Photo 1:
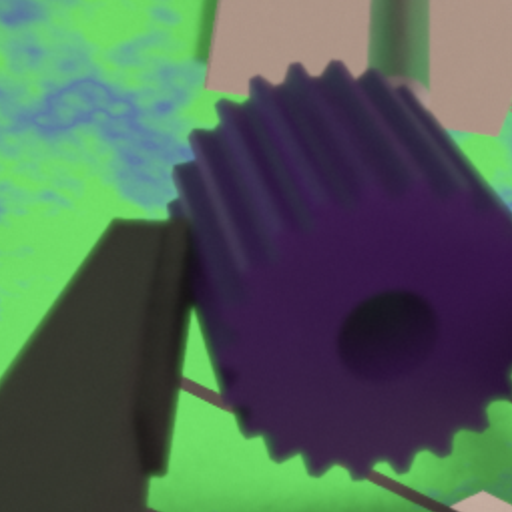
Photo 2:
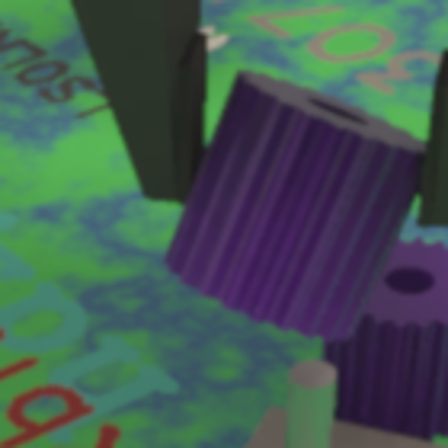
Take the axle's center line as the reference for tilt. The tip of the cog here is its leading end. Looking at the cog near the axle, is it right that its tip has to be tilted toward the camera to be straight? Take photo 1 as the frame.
Yes

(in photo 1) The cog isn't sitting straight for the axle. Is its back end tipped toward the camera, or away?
Toward

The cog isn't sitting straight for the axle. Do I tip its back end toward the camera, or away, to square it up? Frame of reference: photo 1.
Away

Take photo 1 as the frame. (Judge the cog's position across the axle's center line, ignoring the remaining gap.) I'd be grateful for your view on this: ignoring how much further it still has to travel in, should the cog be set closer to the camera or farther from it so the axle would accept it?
closer

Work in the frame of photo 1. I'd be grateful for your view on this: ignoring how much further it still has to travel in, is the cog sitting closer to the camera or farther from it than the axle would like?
farther

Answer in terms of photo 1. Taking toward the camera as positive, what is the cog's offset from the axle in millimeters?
-1 mm

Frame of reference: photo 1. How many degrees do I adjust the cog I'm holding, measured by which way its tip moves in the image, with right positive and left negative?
17°

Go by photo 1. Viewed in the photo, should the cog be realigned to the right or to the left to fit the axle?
Right

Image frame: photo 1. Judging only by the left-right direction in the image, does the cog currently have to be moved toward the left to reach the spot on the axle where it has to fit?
No
